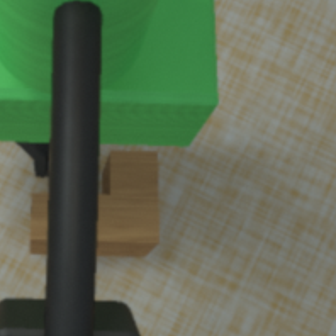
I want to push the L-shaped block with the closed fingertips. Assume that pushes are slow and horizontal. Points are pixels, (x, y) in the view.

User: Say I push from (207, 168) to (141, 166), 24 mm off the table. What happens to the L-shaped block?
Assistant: It slides, and turns counterclockwise by about 15° (seen from above).
